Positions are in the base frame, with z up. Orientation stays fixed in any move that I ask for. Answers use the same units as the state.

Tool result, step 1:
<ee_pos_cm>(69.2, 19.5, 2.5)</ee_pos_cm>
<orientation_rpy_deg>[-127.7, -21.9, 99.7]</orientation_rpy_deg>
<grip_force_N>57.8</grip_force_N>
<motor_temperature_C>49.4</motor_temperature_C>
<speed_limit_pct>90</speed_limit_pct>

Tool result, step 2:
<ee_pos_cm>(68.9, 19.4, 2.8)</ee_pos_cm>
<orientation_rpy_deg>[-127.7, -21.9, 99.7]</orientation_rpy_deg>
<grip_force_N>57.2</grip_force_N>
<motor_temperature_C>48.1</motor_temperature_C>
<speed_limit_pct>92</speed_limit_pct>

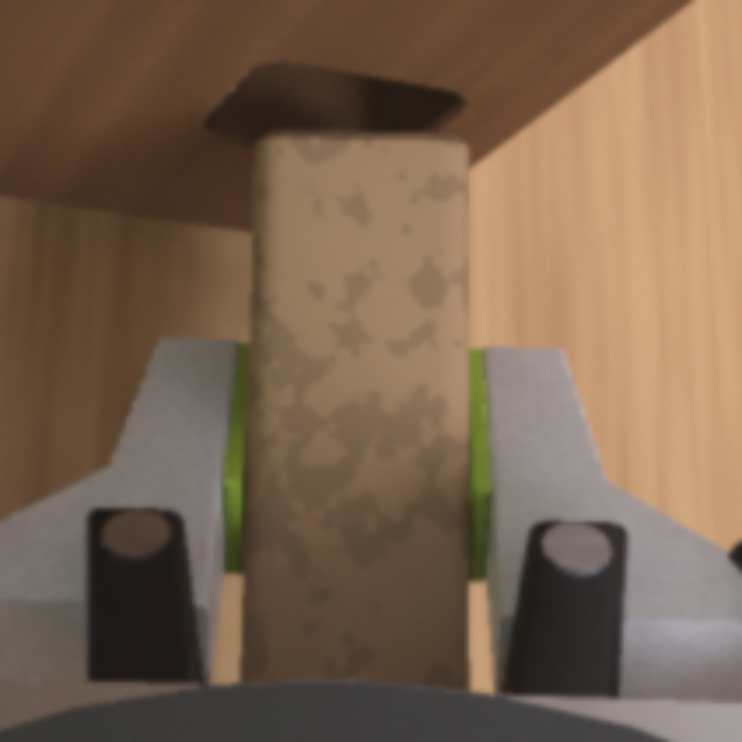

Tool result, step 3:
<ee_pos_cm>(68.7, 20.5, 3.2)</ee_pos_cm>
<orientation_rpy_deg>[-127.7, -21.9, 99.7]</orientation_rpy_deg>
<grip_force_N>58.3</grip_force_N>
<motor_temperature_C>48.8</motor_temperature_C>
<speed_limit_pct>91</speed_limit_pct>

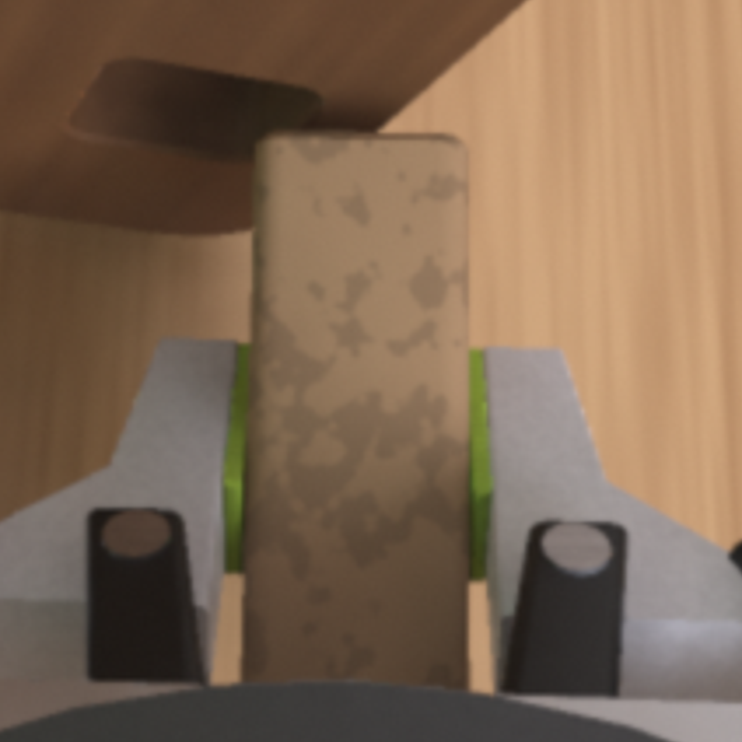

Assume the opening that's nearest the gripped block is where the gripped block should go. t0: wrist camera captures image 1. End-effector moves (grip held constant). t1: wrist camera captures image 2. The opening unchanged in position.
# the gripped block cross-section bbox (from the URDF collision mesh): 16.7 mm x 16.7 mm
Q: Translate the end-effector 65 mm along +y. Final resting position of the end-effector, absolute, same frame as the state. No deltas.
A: (68.7, 27.0, 3.2)
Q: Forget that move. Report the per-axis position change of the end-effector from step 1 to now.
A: (-0.5, 1.0, 0.7)
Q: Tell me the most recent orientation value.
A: [-127.7, -21.9, 99.7]
